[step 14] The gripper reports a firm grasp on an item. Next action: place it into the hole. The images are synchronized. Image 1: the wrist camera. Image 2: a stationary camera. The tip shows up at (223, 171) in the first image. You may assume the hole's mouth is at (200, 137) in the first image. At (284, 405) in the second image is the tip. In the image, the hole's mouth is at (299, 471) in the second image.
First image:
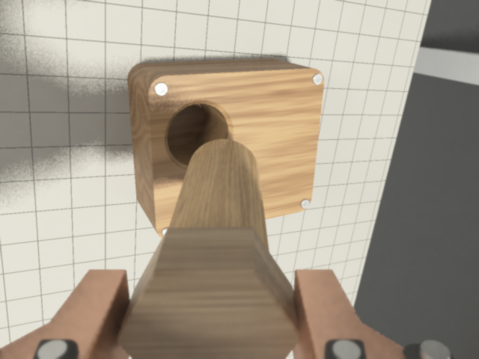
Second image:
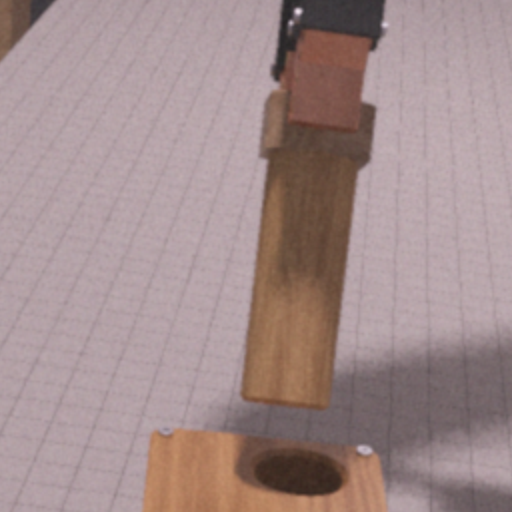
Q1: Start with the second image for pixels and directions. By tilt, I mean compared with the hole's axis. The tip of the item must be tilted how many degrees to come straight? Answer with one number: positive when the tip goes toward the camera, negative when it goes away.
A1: -26°

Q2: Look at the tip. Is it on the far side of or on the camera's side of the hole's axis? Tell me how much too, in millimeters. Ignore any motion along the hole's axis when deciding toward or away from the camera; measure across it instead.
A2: camera's side, 1.8 mm

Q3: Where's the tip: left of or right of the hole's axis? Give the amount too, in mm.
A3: left, 8.6 mm

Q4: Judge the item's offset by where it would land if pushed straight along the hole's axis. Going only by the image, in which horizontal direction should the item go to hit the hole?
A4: Rightward

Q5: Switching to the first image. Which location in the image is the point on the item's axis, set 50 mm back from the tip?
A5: (218, 225)

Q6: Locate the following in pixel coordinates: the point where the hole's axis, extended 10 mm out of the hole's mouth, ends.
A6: (208, 143)

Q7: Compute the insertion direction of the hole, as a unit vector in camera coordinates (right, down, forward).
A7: [-0.44, -0.36, 0.82]

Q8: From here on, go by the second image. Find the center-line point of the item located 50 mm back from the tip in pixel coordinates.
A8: (301, 259)

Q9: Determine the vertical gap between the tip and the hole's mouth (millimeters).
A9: 25.6 mm

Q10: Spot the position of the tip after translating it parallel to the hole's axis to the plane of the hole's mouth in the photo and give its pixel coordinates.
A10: (275, 470)

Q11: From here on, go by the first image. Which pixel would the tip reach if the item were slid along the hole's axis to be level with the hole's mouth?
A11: (202, 153)
